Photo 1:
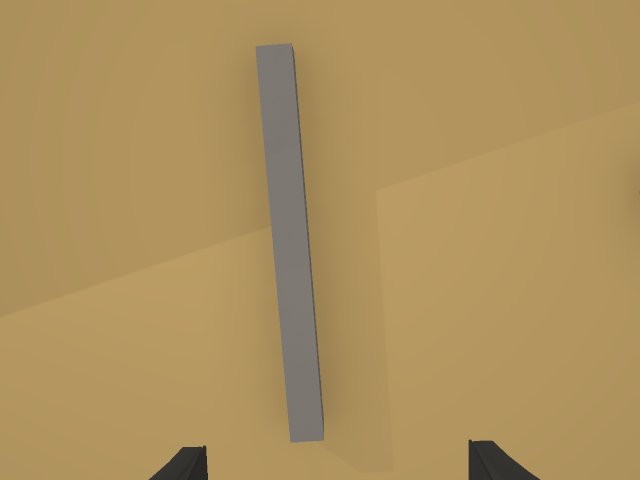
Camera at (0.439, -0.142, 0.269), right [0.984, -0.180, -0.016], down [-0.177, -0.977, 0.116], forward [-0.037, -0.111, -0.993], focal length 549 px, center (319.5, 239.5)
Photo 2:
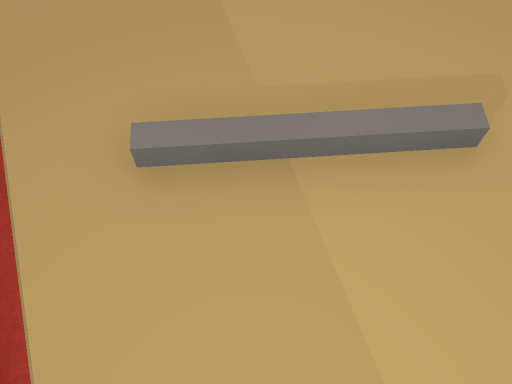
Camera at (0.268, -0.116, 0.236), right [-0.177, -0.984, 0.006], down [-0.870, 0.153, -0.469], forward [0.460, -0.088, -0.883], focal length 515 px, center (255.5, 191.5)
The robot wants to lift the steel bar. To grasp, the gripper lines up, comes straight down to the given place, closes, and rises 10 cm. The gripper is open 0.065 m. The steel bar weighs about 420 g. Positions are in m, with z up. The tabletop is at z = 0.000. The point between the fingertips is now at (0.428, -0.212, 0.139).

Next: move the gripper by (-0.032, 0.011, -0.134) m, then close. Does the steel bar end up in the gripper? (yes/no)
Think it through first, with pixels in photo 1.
Open fingertips: (200, 312) and (332, 309)
Their height above the table: 0.005 m
Way in: clear.
The fingers overlap it by 0.013 m from their tips.
Width at the pads: 0.016 m
Once gripped, the pads press on it about 5° from head-on.
Weight: about 420 g
Center of mass: (292, 248), 0.031 m horizontally from the middle of where it's gripped
The pads can hold that.
Answer: yes

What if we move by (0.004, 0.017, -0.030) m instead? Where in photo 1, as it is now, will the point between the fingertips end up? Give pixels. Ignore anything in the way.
(338, 355)

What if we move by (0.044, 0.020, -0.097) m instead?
(430, 280)
